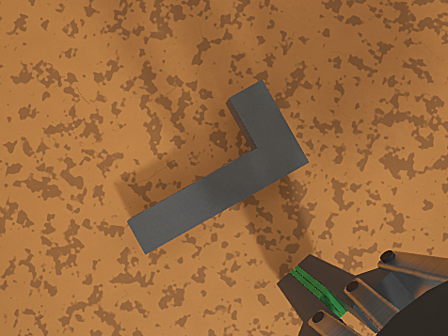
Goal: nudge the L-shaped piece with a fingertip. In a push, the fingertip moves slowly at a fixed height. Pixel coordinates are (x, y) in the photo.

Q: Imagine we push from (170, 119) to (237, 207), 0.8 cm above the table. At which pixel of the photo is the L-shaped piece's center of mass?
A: (226, 173)

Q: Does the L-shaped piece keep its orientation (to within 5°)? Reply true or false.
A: false
